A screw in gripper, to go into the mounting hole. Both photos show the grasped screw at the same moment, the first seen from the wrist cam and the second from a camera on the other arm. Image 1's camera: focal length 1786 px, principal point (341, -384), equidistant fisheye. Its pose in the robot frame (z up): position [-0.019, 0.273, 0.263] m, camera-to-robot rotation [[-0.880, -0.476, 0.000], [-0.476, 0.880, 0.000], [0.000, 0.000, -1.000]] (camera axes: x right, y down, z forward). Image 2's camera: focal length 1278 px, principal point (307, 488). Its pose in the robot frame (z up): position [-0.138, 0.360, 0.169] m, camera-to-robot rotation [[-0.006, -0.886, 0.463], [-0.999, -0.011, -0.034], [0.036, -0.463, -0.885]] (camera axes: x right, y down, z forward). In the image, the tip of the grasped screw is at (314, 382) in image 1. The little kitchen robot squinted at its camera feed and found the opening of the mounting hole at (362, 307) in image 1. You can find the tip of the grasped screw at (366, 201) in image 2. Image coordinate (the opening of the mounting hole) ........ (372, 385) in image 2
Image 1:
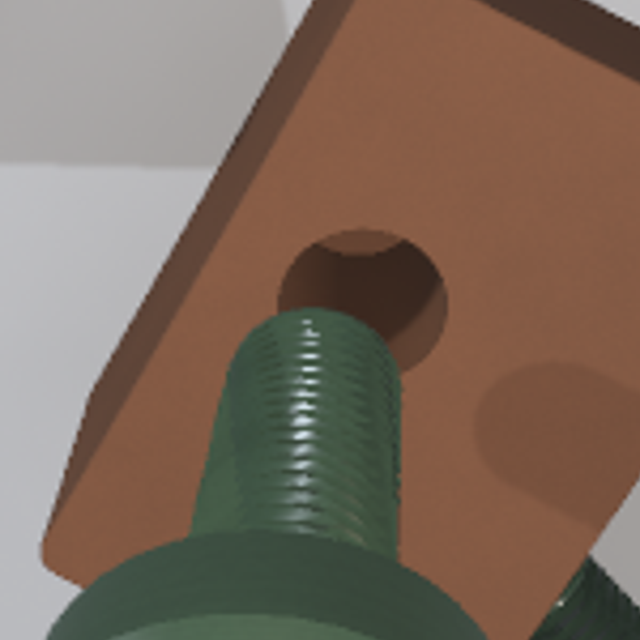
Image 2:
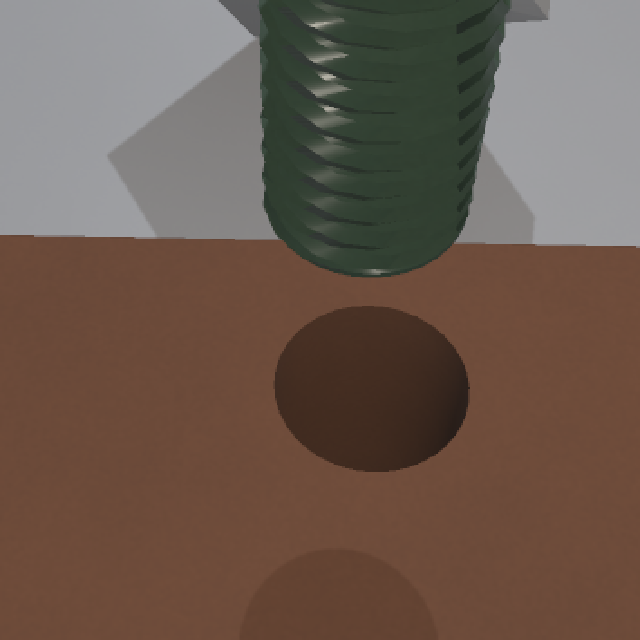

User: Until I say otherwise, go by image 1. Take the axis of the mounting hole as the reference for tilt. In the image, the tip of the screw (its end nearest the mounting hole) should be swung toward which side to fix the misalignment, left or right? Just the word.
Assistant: left

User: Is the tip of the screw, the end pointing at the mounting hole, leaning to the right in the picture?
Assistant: Yes

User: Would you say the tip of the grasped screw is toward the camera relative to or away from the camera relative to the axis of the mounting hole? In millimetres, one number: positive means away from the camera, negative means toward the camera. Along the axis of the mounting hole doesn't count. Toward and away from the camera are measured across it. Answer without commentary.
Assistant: -0.5
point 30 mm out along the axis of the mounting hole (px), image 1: (365, 407)
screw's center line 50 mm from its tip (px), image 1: (285, 610)
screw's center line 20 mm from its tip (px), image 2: (381, 32)
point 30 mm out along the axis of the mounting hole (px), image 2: (399, 205)
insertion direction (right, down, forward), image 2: [-0.04, 0.46, 0.89]
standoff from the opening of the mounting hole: 24.3 mm
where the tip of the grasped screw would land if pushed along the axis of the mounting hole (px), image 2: (350, 345)
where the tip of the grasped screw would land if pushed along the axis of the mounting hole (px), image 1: (316, 303)
